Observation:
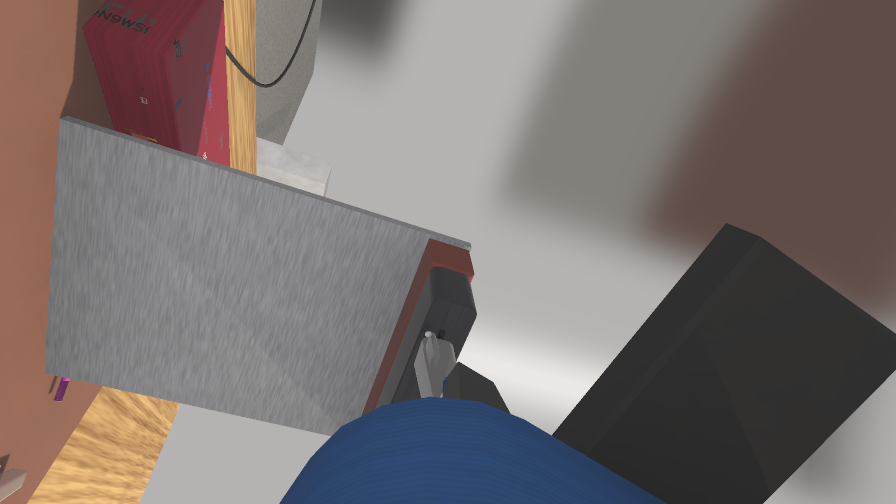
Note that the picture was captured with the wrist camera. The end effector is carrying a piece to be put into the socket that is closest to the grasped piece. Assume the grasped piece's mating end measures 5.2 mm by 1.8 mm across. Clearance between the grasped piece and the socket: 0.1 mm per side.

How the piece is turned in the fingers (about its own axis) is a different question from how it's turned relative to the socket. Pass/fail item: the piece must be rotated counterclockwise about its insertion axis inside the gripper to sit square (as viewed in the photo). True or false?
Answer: False

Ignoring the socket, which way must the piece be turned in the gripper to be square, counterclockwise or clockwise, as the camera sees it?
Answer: It must be turned clockwise in the gripper.

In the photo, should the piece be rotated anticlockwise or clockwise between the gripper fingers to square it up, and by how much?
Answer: It should be rotated 14° clockwise between the fingers.

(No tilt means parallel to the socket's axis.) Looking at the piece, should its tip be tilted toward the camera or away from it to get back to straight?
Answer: toward

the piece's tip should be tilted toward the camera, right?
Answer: yes

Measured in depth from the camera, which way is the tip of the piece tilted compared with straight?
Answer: Away from the camera

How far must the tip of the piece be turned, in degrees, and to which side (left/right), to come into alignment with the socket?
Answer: 3 degrees, right

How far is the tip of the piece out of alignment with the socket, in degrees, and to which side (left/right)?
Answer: 3 degrees, left

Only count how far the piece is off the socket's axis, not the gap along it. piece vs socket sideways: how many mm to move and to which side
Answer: 3.0 mm, right
